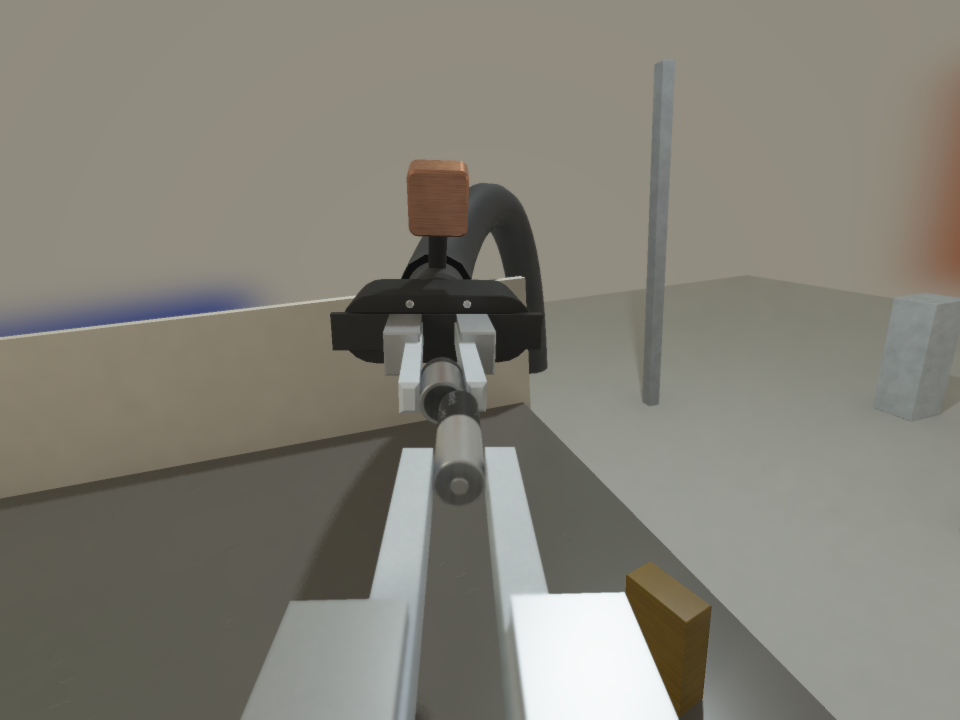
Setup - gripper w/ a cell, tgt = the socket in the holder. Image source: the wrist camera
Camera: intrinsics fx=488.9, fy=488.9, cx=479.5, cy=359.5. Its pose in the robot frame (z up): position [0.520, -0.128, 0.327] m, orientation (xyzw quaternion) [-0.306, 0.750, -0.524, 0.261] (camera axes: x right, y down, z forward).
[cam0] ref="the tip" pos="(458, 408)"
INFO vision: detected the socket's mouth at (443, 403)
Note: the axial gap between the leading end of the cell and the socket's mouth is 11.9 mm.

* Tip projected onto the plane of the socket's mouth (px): (457, 395)

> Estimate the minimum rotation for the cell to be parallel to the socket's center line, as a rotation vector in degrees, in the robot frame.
[0, 0, 3]
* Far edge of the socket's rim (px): (445, 421)

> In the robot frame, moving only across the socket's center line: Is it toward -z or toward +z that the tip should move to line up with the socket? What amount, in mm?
3 mm -z

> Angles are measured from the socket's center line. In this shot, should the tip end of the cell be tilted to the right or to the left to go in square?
It should be tilted to the left.

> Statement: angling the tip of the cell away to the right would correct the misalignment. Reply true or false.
false
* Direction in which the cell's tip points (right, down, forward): [-0.04, -0.31, 0.95]
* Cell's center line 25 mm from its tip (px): (459, 440)

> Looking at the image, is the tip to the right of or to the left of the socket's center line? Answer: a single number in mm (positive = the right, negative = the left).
6

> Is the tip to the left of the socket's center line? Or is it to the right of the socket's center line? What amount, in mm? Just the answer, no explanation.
6 mm right

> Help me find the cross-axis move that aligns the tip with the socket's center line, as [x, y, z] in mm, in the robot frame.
[3.4, 4.4, -2.7]

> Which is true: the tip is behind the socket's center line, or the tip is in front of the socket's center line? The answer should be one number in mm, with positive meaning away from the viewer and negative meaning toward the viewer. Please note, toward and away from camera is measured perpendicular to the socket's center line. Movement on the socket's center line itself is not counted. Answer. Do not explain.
-3

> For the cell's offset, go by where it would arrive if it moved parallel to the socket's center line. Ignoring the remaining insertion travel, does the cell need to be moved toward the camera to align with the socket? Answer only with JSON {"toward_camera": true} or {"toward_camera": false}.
{"toward_camera": false}
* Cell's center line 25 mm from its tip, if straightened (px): (463, 440)
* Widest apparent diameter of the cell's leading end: 39 px
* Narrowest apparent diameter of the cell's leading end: 36 px
